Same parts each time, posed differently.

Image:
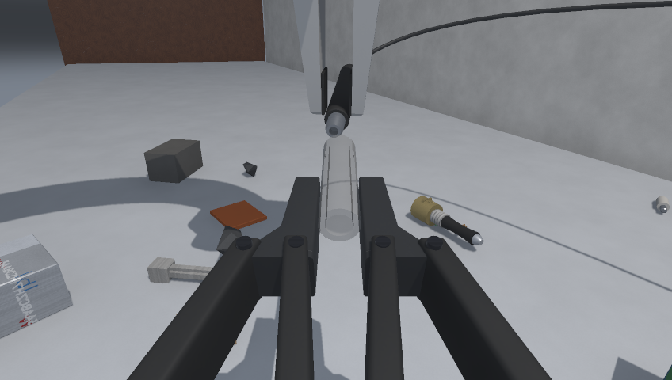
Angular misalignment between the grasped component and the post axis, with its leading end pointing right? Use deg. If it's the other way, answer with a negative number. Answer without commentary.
-6
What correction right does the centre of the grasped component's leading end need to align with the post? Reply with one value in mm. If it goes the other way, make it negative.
-4.9
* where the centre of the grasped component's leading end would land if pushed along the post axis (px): (343, 132)

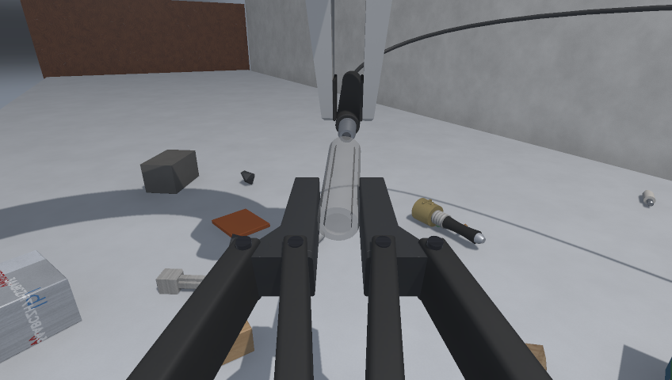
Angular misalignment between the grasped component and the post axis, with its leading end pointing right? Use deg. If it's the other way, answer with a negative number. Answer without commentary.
0
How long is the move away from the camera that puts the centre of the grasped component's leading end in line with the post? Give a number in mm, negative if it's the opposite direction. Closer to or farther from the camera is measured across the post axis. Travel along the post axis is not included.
2.5
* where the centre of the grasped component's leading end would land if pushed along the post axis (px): (346, 131)

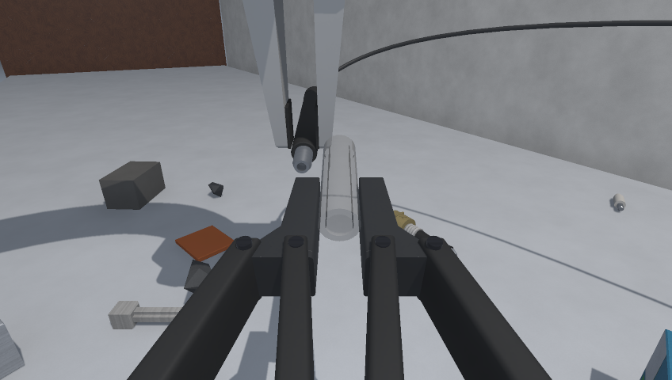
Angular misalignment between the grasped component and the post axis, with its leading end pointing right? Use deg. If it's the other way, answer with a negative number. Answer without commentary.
-1
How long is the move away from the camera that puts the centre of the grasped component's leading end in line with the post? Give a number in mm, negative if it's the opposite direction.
12.5
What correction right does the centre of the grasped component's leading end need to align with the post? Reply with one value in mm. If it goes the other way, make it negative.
-17.2
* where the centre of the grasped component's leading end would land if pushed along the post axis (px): (339, 148)

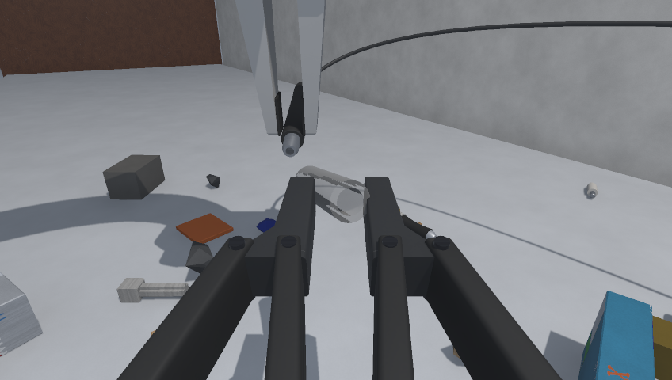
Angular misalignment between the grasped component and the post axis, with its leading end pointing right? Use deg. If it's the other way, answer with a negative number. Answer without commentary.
-14
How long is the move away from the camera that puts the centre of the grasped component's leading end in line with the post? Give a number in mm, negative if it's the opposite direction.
4.0
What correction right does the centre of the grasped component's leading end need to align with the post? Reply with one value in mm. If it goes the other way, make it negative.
-12.7
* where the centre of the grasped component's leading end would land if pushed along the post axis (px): (313, 149)

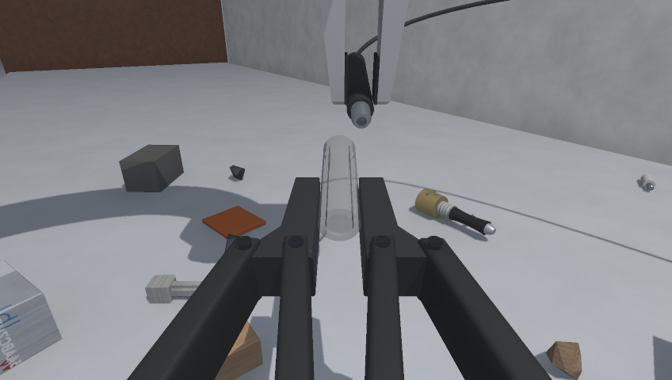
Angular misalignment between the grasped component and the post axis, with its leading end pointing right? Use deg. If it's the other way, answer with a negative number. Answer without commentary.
0
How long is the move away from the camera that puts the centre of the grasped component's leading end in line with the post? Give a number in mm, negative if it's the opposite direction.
-10.8
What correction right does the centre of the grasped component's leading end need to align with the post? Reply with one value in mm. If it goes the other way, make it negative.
11.2
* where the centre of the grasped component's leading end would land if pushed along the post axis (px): (339, 143)
